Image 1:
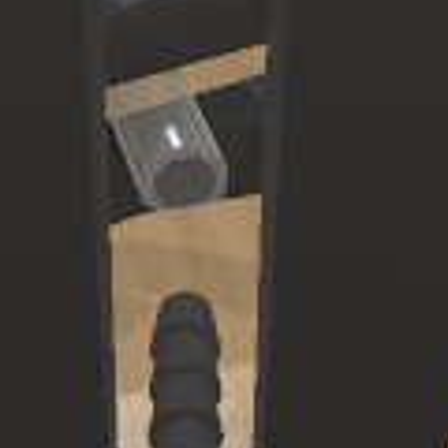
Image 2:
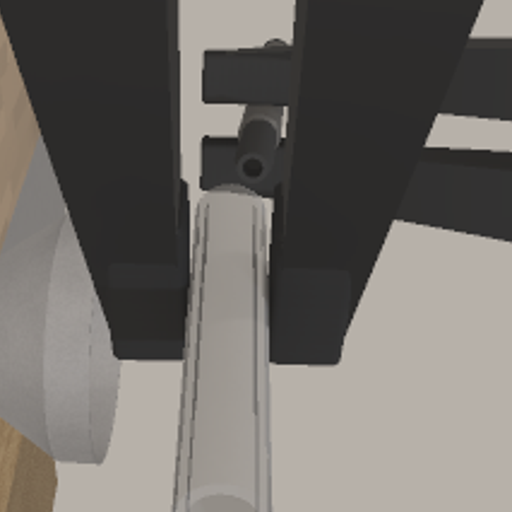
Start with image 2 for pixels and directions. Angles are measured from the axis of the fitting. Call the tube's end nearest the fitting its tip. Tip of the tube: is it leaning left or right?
Left.
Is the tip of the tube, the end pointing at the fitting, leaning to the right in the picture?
No
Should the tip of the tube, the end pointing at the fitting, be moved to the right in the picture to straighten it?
Yes
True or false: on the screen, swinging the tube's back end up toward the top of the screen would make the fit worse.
False
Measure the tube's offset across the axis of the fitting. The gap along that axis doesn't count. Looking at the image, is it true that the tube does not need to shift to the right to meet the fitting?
No
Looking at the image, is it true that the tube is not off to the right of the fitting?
Yes
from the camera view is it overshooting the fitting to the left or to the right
to the left
